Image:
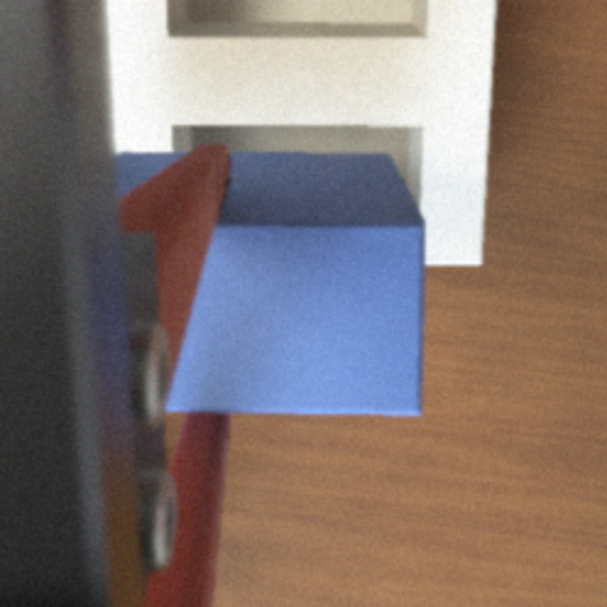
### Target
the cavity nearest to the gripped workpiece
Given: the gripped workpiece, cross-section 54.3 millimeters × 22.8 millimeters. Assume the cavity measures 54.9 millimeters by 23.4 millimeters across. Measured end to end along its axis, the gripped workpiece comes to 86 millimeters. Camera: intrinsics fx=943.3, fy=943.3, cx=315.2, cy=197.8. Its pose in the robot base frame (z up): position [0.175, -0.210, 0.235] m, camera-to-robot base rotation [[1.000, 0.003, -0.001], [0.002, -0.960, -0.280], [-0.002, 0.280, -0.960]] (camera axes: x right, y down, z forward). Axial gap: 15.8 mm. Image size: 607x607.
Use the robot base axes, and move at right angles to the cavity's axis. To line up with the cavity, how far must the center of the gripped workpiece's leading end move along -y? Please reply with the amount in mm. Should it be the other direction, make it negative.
-2.1
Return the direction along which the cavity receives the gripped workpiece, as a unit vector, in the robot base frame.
[0.00, 0.00, -1.00]
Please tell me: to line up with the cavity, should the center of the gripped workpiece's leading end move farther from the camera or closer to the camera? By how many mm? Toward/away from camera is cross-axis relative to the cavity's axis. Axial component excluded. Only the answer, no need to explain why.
Closer, 3.3 mm
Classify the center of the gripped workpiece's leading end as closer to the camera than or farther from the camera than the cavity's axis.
Farther
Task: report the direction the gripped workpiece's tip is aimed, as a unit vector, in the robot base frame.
[0.03, -0.14, -0.99]
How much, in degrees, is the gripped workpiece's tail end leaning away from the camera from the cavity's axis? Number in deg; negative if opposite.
-8
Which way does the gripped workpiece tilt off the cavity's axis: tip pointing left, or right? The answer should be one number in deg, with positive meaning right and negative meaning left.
3
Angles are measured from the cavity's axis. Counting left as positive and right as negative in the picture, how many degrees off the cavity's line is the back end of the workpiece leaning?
3°
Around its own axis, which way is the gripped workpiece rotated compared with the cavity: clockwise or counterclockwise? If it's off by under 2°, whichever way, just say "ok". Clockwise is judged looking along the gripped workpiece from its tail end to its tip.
ok
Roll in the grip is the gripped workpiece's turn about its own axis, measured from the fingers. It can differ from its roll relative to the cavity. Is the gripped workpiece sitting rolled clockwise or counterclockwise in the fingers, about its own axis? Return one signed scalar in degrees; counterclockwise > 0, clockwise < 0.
0
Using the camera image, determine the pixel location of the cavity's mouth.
(297, 177)
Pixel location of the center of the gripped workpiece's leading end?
(255, 207)
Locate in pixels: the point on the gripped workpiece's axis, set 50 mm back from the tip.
(225, 255)
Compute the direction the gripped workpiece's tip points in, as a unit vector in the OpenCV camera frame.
[0.03, -0.14, 0.99]
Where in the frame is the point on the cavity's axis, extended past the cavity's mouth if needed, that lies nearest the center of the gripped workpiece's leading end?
(296, 197)
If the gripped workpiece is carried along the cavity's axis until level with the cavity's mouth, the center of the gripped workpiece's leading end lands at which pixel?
(259, 186)
